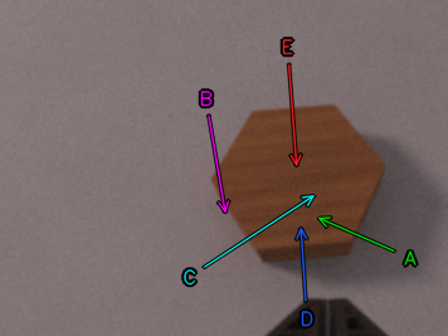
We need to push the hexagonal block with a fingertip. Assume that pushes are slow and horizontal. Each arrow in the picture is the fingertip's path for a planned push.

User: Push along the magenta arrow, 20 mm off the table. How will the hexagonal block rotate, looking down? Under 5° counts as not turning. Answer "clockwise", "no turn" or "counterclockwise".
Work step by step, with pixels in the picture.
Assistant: The push goes from (208, 115) to (225, 211).
In the picture, it goes mostly down.
The center of mass is at (299, 181). Projected to the push's height, it's at (298, 175).
The push's line passes left of the center of mass.
Pushing down, left of the center of mass, turns it counterclockwise.
Answer: counterclockwise
